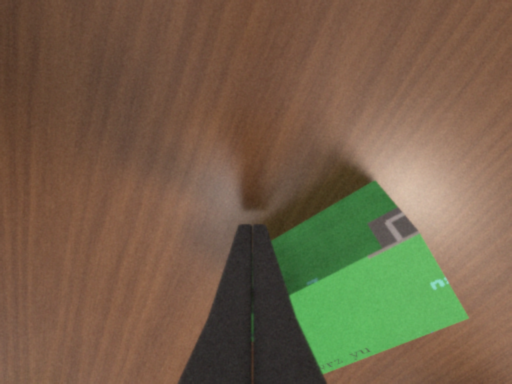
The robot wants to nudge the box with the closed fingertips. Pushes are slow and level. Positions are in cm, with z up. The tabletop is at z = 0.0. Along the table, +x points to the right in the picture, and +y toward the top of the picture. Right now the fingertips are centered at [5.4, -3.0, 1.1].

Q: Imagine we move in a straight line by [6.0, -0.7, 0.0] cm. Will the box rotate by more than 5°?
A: Yes

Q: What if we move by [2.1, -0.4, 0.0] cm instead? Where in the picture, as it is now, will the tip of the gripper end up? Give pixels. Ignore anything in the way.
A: [303, 237]
